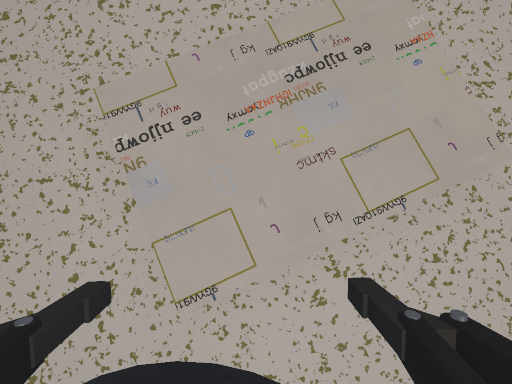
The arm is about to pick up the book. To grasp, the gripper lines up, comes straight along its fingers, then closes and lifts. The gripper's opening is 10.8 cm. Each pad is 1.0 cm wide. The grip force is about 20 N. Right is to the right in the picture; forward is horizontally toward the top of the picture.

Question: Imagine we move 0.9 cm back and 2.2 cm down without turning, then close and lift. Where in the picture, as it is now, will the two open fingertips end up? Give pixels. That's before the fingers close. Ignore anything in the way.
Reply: [132, 301] and [334, 298]

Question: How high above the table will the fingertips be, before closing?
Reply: 1.6 cm

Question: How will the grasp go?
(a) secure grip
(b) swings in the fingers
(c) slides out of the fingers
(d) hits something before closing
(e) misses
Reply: c
